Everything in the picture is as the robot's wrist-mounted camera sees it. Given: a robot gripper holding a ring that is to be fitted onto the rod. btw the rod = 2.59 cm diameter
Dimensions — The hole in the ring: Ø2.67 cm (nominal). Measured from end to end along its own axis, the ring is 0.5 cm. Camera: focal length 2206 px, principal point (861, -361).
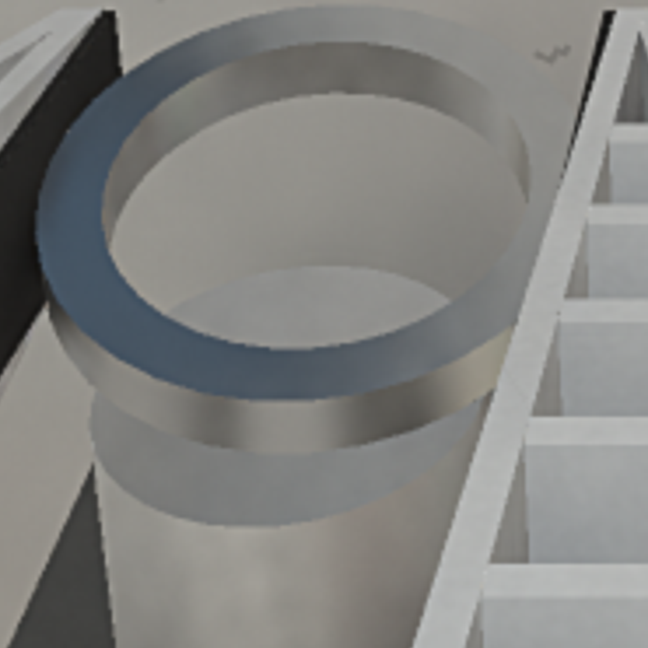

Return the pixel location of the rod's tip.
(292, 386)

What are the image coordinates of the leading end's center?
(323, 236)

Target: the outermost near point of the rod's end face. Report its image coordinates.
(301, 522)

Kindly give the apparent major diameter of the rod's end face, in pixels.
403 px

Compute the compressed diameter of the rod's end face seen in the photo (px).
252 px

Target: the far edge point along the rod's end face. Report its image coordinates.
(285, 269)

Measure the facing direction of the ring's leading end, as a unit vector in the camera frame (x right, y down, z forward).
[-0.09, 0.85, 0.52]

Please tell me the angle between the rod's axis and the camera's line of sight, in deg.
51°

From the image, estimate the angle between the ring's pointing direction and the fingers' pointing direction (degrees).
75°

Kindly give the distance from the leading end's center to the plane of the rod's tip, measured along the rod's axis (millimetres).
11.7 mm

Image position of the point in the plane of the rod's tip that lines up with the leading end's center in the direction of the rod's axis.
(333, 381)

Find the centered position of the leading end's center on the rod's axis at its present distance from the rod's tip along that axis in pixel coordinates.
(281, 239)

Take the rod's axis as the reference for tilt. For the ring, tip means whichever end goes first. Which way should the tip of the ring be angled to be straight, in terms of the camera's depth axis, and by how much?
Toward the camera, 11°
